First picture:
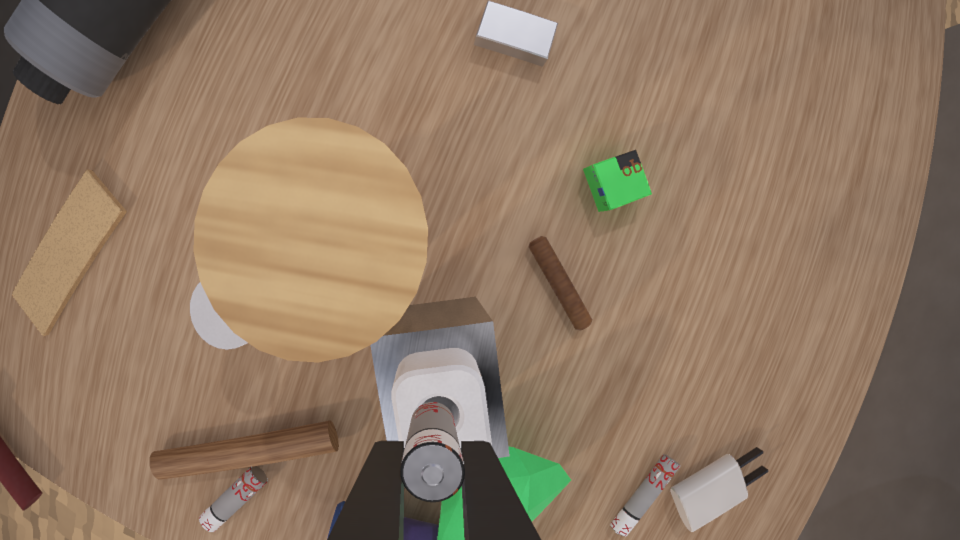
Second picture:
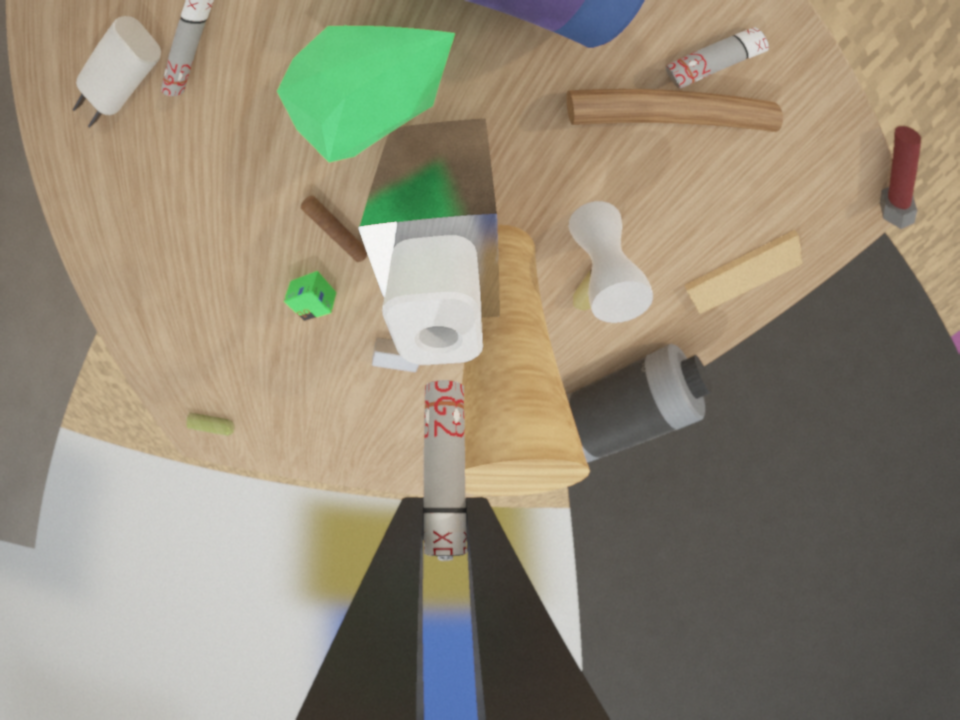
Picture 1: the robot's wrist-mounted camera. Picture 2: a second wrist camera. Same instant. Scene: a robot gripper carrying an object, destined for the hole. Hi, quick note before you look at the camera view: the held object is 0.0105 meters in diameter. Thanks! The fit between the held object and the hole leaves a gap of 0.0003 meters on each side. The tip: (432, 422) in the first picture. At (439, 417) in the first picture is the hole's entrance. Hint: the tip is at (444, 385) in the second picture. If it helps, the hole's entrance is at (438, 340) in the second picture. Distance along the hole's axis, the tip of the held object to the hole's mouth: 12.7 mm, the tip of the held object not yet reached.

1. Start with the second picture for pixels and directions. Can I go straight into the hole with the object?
Not yet. Tilt the object's rear end 9° toward the viewer, pivoting on its tip. Move the object 1.8 mm to the left and 3.0 mm toward the viewer. Then push it straight in.
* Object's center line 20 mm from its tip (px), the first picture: (432, 440)
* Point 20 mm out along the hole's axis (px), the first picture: (440, 445)
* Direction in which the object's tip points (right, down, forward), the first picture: [-0.09, 0.10, 0.99]
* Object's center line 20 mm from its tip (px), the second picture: (444, 460)
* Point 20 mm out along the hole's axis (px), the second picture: (437, 405)
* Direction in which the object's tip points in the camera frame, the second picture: [-0.03, -0.93, 0.37]
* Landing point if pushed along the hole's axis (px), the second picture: (444, 346)
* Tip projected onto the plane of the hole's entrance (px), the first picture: (432, 406)
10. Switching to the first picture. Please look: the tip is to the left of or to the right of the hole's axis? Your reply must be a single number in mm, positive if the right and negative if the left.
-1.7
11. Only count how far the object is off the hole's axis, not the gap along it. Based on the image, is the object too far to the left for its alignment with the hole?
Yes
